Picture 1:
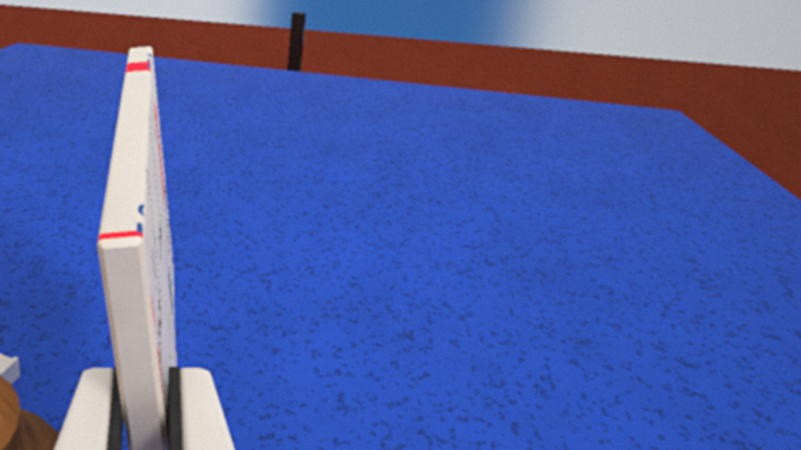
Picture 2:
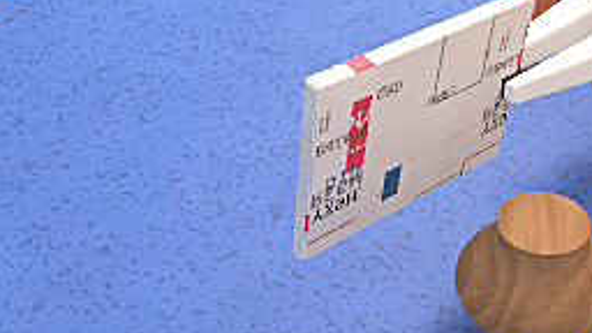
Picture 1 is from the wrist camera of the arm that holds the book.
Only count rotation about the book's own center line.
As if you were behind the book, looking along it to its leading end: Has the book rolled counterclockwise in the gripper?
yes

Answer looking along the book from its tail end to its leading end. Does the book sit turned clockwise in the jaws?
no

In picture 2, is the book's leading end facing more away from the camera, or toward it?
toward

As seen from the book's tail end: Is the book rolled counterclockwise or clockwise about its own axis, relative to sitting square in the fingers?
counterclockwise

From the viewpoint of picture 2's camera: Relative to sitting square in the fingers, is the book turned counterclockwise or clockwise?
clockwise
